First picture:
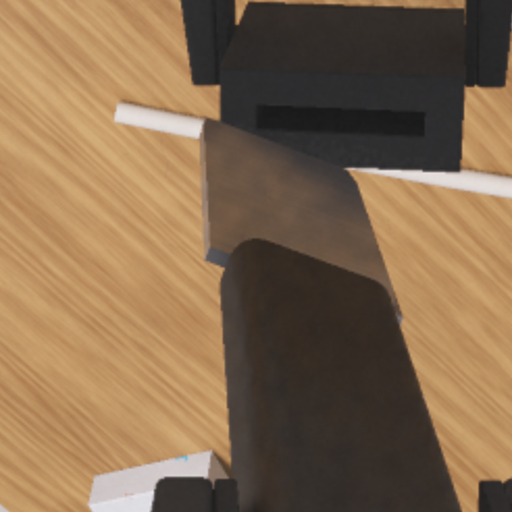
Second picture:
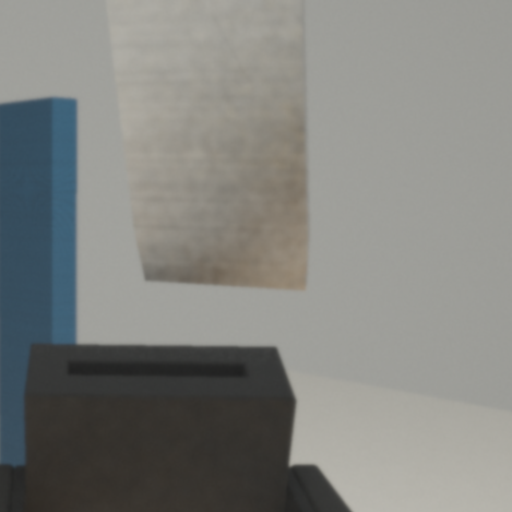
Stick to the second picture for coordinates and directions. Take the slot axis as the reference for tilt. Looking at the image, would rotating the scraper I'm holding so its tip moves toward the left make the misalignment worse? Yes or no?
No
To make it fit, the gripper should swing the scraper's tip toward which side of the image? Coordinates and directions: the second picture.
Left
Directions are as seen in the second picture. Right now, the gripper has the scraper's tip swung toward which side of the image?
Right
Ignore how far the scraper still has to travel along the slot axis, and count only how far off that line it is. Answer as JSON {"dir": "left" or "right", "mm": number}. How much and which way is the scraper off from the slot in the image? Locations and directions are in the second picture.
{"dir": "right", "mm": 9}
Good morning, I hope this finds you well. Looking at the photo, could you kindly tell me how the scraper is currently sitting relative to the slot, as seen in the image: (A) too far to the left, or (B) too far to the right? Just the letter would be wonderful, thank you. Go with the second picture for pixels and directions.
B
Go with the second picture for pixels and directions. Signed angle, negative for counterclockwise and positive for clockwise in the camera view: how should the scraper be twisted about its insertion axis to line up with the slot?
-21°
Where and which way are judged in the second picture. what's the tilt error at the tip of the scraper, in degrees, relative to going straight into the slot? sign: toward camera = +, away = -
-5°
